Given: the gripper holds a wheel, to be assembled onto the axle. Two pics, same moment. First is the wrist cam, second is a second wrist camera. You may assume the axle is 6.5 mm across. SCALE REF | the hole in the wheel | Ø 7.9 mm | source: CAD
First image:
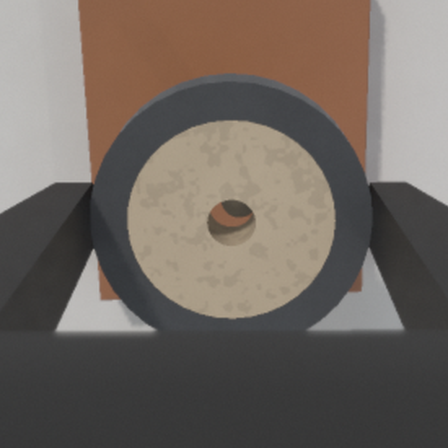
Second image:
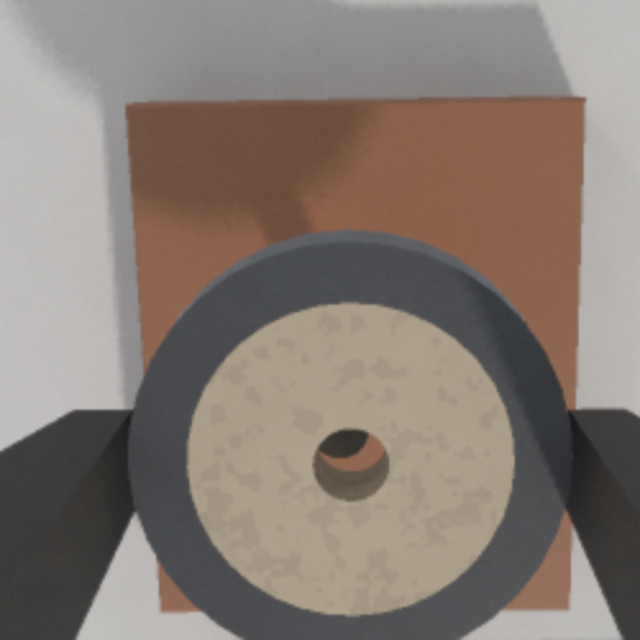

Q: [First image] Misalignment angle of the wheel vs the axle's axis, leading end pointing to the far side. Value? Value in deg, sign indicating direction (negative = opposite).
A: 0
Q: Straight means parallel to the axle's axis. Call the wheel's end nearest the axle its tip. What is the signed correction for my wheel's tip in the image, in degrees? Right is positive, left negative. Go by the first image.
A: -2°
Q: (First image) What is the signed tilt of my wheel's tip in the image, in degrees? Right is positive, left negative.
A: 2°
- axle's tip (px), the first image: [239, 200]
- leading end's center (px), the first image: [231, 205]
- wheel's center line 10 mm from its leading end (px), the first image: [231, 222]
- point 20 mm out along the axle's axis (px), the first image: [244, 237]
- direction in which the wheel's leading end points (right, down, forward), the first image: [-0.02, -0.30, 0.95]
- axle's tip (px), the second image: [339, 431]
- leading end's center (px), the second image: [351, 437]
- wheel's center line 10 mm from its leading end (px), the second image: [351, 464]
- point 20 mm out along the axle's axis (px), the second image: [329, 486]
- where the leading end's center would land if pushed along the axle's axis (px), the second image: [352, 430]
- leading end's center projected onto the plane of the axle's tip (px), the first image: [231, 200]
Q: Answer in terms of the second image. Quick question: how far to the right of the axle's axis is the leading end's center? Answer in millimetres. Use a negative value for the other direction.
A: 1.4
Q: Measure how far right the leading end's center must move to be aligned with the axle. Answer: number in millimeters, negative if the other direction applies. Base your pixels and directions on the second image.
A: -1.4
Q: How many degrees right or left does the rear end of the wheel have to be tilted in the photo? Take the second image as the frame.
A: 2° left.
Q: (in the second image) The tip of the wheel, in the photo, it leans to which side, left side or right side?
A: left
